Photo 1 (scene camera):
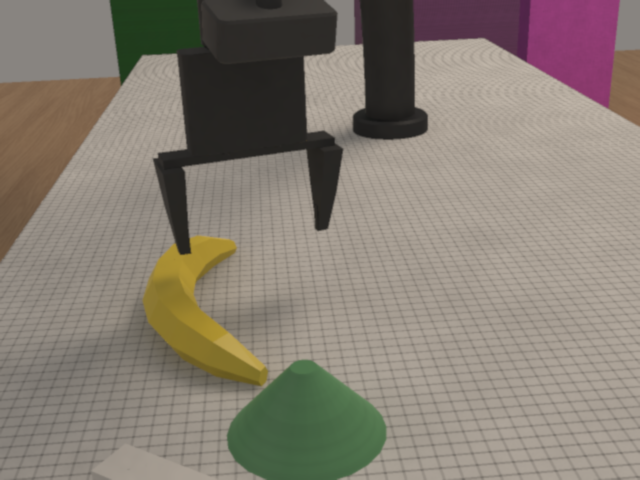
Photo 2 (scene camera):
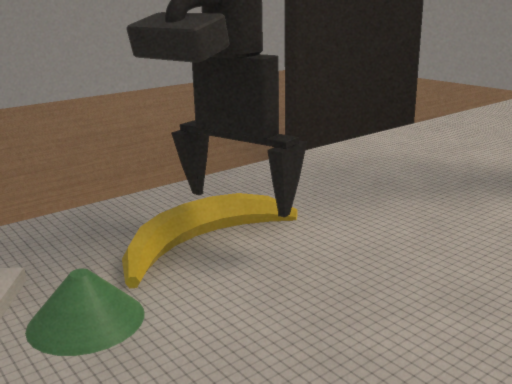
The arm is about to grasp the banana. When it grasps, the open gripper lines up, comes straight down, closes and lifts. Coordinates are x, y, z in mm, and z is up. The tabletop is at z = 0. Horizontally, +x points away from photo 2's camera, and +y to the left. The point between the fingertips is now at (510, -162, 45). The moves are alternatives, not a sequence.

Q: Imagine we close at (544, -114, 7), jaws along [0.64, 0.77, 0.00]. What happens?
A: It's held firmly, and lifts cleanly.

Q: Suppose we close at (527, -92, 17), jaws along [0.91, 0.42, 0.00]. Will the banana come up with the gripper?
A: No

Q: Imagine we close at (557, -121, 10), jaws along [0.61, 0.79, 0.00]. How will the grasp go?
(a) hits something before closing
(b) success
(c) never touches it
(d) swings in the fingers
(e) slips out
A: b

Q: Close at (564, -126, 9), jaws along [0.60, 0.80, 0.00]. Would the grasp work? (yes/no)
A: yes

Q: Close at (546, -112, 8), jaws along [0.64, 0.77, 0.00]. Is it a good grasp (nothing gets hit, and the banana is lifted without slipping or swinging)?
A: Yes.

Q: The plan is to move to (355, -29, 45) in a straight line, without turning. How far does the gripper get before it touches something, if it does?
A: All the way

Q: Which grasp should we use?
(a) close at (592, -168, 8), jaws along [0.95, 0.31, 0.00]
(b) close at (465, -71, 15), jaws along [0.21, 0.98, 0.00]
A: (a)

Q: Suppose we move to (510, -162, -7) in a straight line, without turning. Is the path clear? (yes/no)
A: no
